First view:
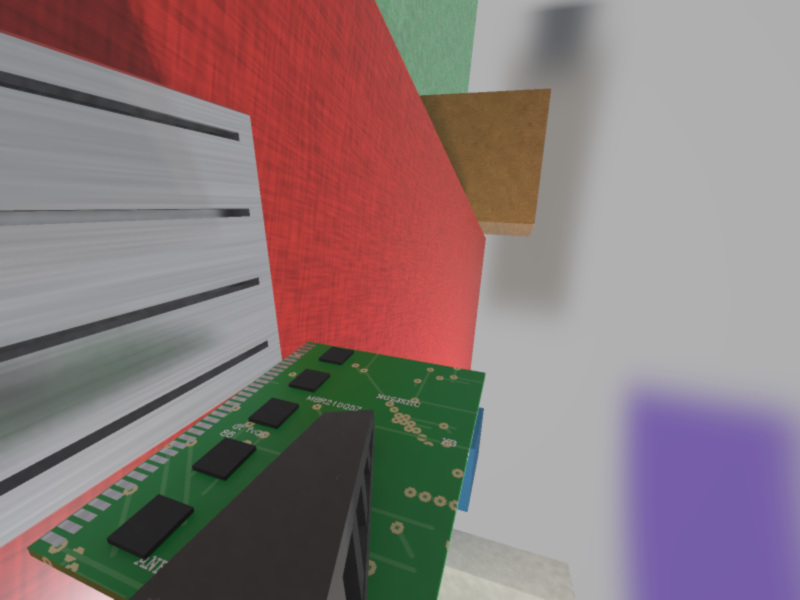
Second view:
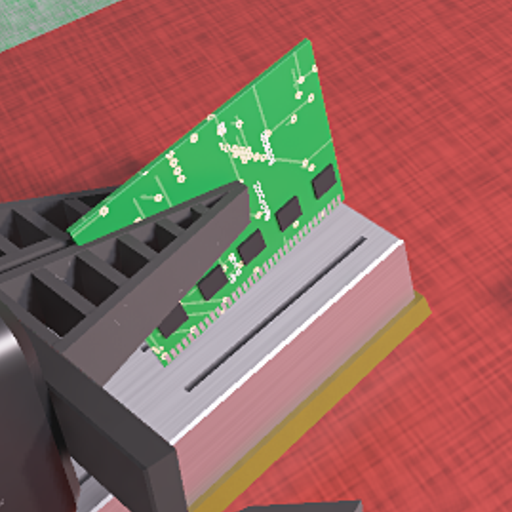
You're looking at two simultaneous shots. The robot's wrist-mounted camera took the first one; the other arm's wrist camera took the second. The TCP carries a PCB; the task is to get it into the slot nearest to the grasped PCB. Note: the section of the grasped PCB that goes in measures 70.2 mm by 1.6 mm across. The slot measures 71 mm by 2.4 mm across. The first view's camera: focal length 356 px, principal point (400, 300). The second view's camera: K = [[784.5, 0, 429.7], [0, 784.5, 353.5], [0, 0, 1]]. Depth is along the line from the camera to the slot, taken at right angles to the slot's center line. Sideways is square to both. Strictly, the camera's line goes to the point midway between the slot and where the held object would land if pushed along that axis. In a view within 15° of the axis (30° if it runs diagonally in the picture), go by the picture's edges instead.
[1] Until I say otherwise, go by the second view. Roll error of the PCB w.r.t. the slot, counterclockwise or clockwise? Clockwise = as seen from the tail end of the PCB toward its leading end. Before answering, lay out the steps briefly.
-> Across its leading end, its midline runs from (167, 362) to (339, 201)
Matched to the slot, that would run from (162, 358) to (344, 204)
So it's rolled about 4° counterclockwise
Answer: counterclockwise
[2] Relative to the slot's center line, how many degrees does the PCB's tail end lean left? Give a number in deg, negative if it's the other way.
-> -1
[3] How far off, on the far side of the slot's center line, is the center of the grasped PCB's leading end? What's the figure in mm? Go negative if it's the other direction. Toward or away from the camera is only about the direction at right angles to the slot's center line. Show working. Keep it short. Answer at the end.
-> The second view: leading end at (258, 277), slot at (280, 309)
The first view: leading end at (222, 406), slot at (174, 394)
Let g be the gap along the axis, d the offset away from the second view's camera, and s the offset to the right in the second view
s ≈ -1.8 mm
In the second view it looks 10.4 mm out along the axis: 0.65 g + 0.76 d = 10.4
In the first view it looks 1.1 mm across the axis (down is positive): -0.97 d - 0.23 s = 1.1
Solving: g = 16.8 mm, d = -0.7 mm
Answer: -0.7
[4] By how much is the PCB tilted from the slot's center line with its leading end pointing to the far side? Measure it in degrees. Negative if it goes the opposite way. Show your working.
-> If it were straight, the PCB would be seen about 43° from end-on
It's seen about 38° from end-on
Its tail end leans 43 - 38 = 5° to the near side, so its leading end points to the far side
Answer: 5
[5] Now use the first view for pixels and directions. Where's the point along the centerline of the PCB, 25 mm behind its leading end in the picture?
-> (319, 432)
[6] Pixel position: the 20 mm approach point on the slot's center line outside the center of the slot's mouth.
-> (239, 404)
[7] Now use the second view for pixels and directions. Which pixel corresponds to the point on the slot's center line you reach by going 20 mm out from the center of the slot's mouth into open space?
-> (260, 266)
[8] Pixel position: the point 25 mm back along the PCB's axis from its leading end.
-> (234, 218)
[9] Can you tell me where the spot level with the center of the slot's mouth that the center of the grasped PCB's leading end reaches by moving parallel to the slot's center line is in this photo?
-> (274, 313)
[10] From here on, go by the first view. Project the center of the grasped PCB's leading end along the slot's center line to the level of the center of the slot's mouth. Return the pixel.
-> (167, 397)
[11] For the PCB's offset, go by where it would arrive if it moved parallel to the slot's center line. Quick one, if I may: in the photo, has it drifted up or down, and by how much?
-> Down, 1.1 mm
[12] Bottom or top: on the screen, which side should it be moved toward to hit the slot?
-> top
